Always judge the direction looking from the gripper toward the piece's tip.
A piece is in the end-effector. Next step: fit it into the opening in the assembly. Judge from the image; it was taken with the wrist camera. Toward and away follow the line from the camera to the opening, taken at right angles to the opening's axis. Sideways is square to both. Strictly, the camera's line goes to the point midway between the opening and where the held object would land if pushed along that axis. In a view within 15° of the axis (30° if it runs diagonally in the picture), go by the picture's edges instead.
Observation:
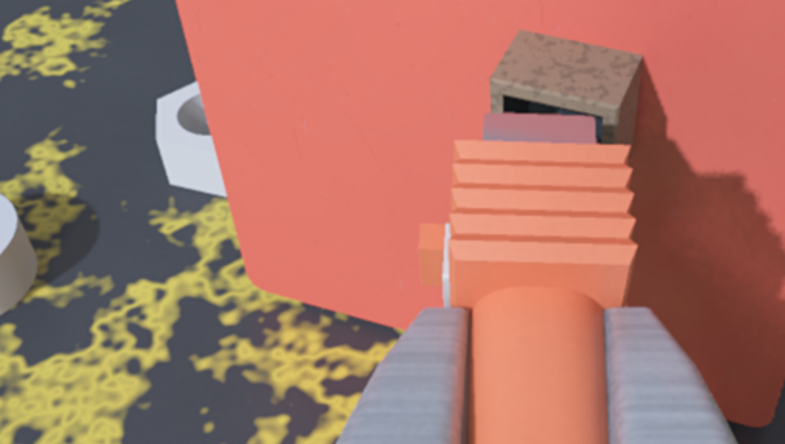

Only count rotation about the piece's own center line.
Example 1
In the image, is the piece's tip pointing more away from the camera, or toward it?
Away
